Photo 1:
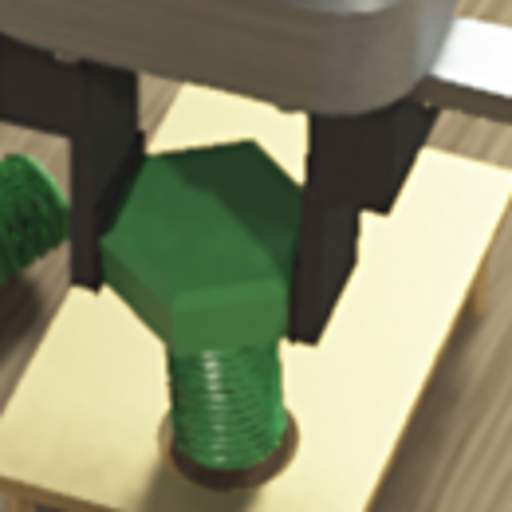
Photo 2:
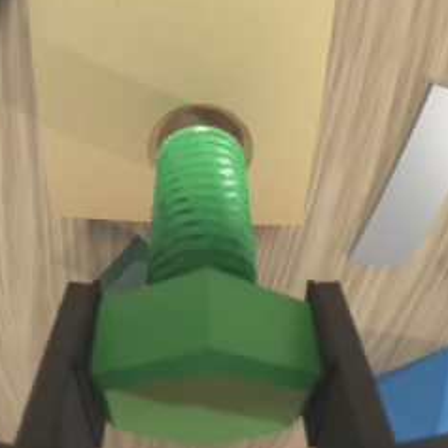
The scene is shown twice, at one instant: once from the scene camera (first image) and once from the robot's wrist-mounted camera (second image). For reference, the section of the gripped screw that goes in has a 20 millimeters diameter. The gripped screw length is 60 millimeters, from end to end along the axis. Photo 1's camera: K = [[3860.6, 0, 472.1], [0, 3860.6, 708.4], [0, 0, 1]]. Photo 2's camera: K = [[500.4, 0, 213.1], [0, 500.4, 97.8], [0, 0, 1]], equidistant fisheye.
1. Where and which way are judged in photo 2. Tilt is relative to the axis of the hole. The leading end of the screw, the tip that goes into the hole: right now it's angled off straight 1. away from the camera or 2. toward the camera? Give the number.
2
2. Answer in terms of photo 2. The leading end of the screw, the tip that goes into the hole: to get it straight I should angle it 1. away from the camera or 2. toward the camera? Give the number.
1
